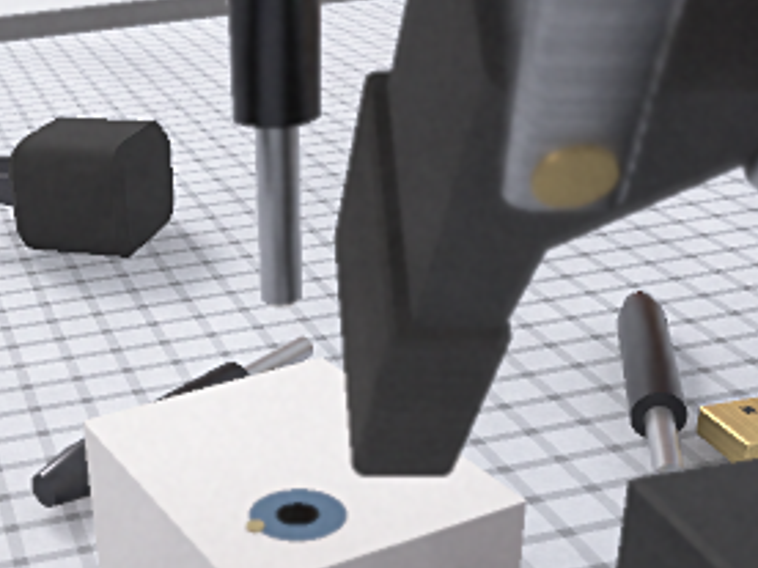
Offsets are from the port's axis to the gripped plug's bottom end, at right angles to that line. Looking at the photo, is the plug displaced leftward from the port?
Yes
